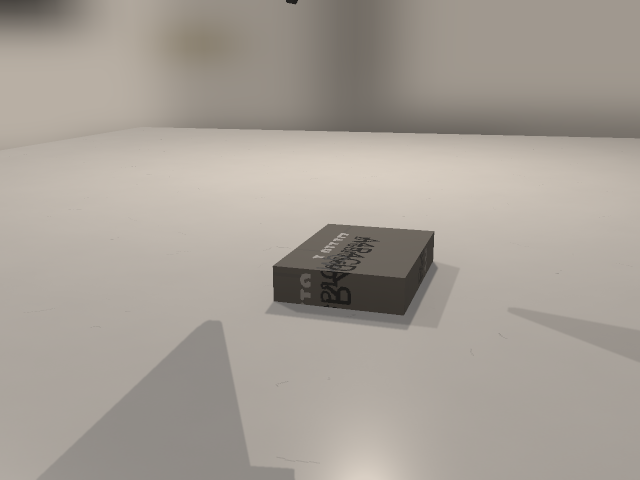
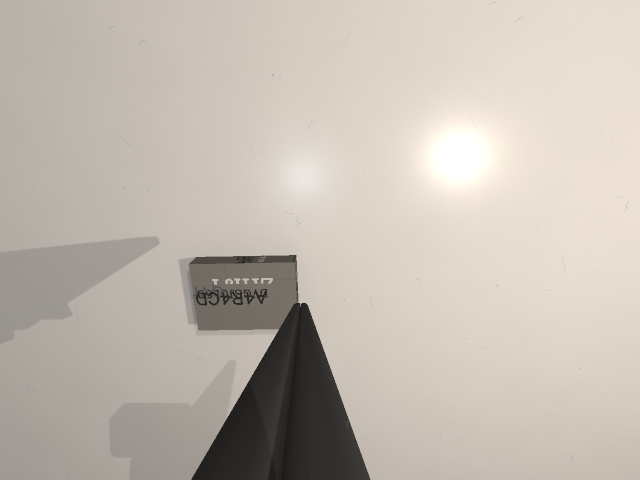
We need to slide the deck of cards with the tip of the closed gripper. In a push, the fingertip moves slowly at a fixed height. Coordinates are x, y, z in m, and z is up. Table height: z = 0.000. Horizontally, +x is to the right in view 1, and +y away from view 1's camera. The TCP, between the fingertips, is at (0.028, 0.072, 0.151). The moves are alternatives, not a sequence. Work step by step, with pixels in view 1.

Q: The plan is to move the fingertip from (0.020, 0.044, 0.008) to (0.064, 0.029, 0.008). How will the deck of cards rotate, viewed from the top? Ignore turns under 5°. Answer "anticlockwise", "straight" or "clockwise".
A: Center of mass: (360, 263)
Path: (279, 242) to (352, 248)
Looking along the push, its line passes 0.032 m left of the center of mass.
Pushing on the left turns it clockwise.
Answer: clockwise

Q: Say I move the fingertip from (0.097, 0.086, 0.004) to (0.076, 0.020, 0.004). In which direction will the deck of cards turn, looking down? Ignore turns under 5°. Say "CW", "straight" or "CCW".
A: Center of mass: (360, 263)
Path: (395, 231) to (372, 258)
The line of the push goes through the center of mass.
That leaves almost no lever to turn it.
Answer: straight

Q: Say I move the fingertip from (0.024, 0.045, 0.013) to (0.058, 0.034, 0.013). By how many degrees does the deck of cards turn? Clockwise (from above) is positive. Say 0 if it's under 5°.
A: Center of mass: (360, 263)
Path: (286, 233) to (341, 237)
Looking along the push, its line passes 0.035 m left of the center of mass.
Pushing on the left turns it clockwise.
Answer: 13

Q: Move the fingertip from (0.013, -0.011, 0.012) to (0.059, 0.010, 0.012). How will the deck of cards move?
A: Center of mass: (360, 263)
Path: (260, 261) to (343, 249)
Looking along the push, its line passes 0.018 m left of the center of mass.
Pushing on the left turns it clockwise.
Answer: It slides, and turns clockwise by about 20° (seen from above).

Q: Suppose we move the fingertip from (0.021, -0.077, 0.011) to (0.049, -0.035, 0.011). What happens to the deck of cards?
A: Center of mass: (360, 263)
Path: (265, 306) to (327, 277)
Looking along the push, its line passes 0.001 m right of the center of mass.
That leaves almost no lever to turn it.
Answer: It slides along with almost no turn.

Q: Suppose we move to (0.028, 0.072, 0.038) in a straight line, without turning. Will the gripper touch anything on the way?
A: Path of the gripper's tip: (291, 3) to (294, 187)
Height above the table: 0.151 m to 0.038 m
Nothing is in the way.
Answer: No.

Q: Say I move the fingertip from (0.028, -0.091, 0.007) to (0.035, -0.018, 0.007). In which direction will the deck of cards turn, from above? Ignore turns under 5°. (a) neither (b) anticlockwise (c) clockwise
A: Center of mass: (360, 263)
Path: (280, 328) to (300, 274)
Looking along the push, its line passes 0.032 m left of the center of mass.
Pushing on the left turns it clockwise.
Answer: c
